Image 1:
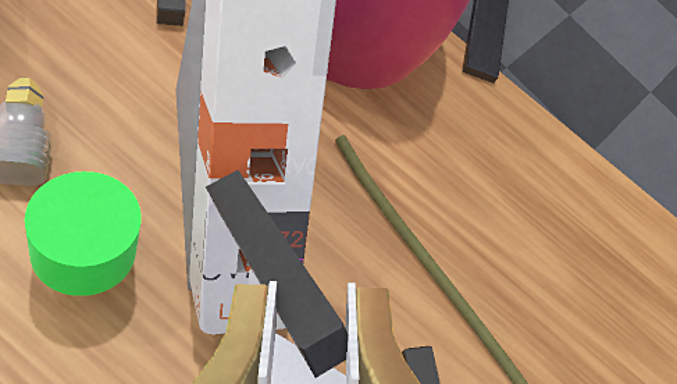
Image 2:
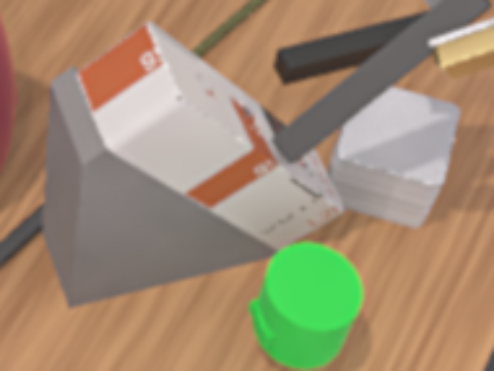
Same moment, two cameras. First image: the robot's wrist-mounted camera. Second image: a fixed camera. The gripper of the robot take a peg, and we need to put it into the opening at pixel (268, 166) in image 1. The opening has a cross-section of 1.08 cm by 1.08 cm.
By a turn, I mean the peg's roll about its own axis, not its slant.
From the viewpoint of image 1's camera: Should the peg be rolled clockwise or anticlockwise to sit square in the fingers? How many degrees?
22° clockwise
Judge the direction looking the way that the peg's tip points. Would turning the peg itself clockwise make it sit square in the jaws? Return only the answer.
Yes
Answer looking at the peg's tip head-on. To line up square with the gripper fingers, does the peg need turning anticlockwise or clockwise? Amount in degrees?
22° anticlockwise
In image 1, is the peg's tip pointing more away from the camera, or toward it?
Away
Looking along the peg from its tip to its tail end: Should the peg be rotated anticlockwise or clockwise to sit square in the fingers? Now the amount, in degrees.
22° anticlockwise
